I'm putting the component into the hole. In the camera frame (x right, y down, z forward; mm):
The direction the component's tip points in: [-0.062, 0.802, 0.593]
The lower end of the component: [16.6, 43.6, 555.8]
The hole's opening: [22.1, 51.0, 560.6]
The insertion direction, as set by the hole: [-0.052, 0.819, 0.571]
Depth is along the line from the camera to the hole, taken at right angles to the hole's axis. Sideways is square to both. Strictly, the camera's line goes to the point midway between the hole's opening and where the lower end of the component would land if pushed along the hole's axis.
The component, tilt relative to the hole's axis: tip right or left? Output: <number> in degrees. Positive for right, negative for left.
-1

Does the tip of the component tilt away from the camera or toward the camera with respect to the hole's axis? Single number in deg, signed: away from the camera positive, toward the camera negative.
+2

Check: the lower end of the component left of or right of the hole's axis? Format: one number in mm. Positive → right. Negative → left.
-6.0
